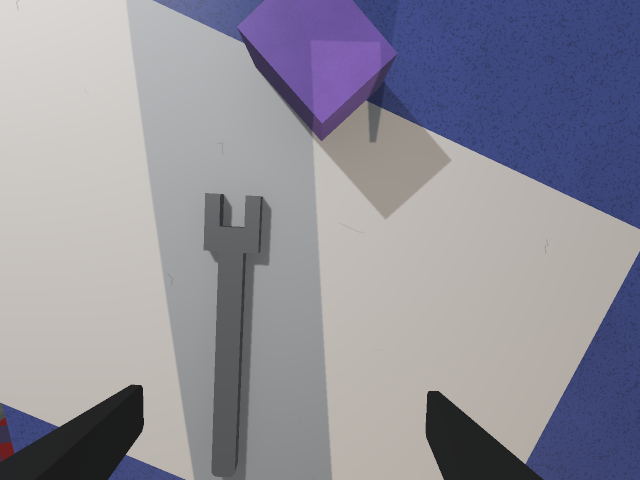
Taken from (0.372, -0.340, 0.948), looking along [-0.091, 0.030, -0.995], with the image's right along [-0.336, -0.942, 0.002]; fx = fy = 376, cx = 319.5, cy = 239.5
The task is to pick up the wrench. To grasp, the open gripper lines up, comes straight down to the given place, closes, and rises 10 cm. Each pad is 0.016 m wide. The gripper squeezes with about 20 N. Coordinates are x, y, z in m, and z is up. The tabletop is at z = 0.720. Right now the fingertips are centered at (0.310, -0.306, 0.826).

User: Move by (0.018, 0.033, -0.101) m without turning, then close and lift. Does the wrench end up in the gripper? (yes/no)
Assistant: yes
